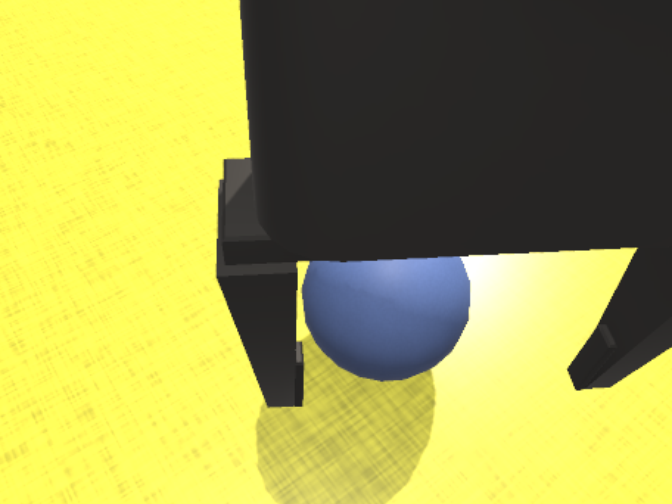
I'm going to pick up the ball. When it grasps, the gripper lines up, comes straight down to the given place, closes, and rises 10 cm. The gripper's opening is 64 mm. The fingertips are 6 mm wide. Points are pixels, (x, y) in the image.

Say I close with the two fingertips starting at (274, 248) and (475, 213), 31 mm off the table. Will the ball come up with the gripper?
No.
